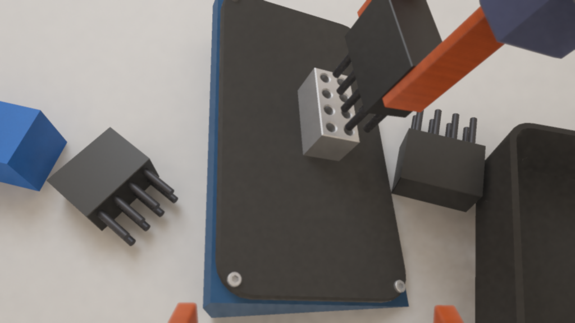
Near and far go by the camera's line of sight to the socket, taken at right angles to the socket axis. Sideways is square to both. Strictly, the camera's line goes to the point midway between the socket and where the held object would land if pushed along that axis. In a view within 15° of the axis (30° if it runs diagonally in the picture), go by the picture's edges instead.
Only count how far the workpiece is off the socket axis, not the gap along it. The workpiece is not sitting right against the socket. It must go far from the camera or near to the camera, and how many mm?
Far from the camera, by 2.7 mm.
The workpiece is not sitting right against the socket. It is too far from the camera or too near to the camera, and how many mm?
Too near to the camera, by 2.7 mm.
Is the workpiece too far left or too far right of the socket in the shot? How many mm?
Right, 3.5 mm
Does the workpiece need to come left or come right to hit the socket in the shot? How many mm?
Left, 3.5 mm
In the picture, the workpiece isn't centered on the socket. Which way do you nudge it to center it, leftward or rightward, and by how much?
Leftward, 3.5 mm
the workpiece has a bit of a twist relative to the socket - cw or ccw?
ccw
